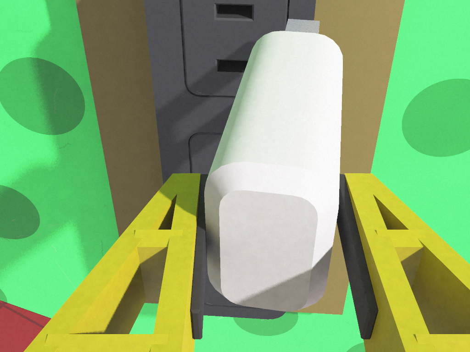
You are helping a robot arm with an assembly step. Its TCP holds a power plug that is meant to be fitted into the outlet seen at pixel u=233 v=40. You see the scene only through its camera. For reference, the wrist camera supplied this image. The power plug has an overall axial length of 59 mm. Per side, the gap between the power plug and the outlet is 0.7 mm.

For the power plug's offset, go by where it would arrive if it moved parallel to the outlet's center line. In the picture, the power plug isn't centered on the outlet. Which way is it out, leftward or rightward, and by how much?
Rightward, 14 mm
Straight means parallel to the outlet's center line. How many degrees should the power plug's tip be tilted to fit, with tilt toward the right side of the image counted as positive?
-6°
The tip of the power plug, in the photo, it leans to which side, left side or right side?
right
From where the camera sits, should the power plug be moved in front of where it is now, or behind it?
behind
